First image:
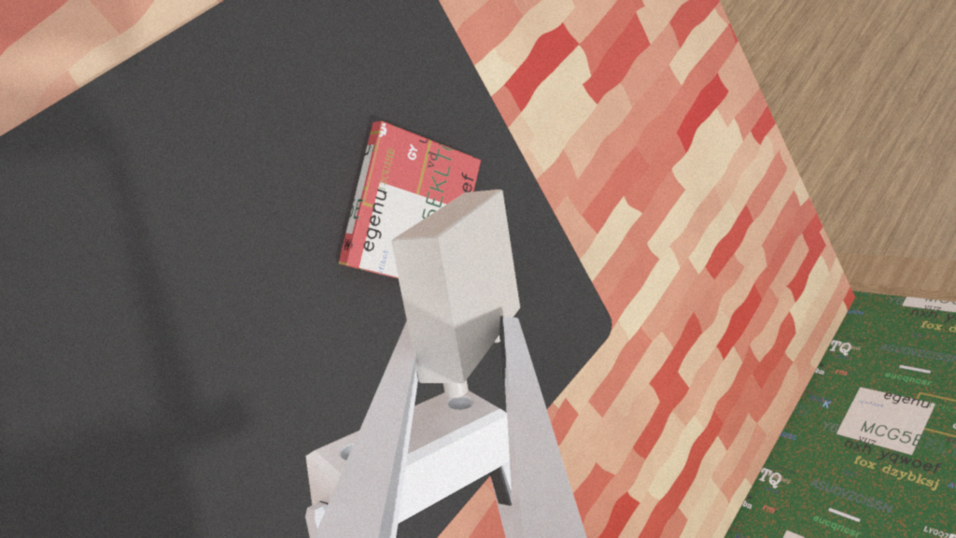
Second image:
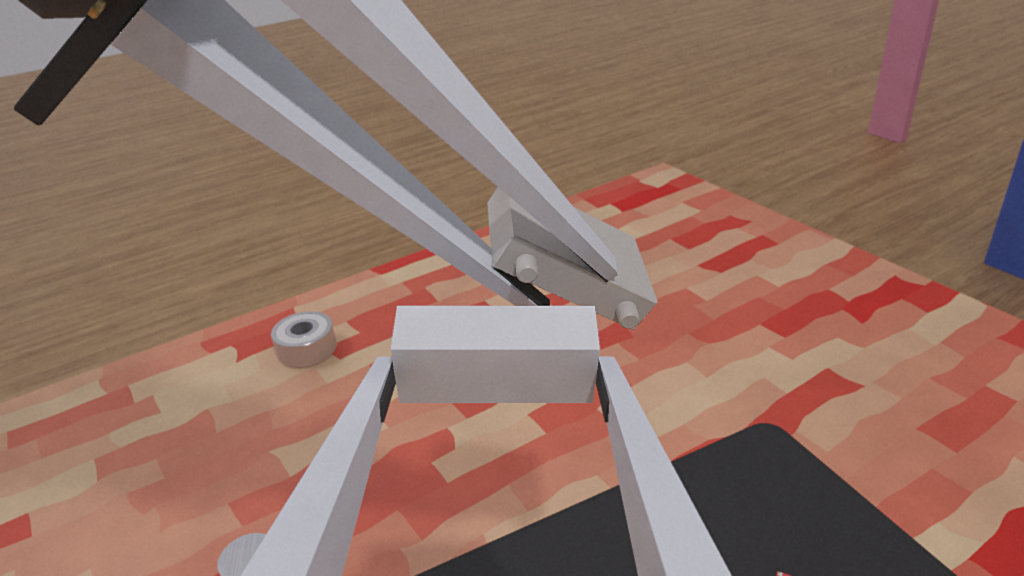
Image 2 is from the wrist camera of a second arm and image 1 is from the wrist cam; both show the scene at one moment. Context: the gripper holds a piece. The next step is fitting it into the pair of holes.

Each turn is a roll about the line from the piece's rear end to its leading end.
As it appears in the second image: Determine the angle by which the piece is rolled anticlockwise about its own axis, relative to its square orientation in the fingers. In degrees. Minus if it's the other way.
+19
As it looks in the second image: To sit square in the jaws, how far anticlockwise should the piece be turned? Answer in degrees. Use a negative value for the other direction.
-19
